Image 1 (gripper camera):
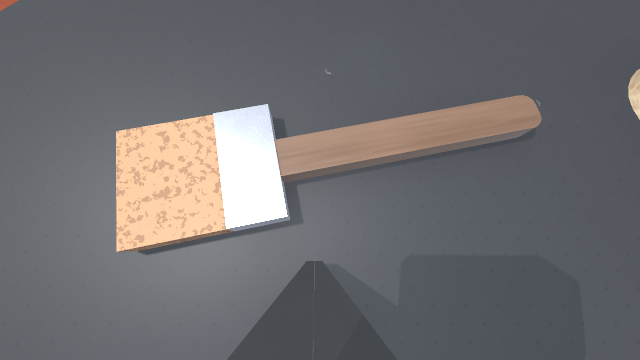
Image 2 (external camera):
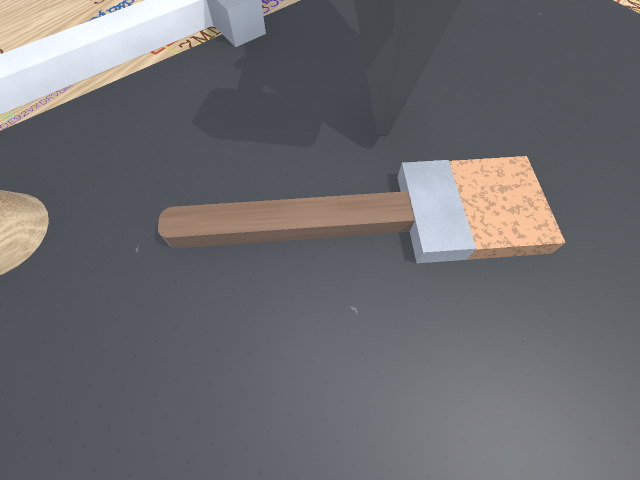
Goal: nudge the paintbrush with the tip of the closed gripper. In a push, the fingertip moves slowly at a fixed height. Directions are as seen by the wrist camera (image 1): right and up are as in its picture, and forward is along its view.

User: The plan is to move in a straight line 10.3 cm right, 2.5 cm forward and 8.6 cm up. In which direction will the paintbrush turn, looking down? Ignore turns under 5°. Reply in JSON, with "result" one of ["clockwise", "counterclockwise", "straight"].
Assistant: {"result": "counterclockwise"}
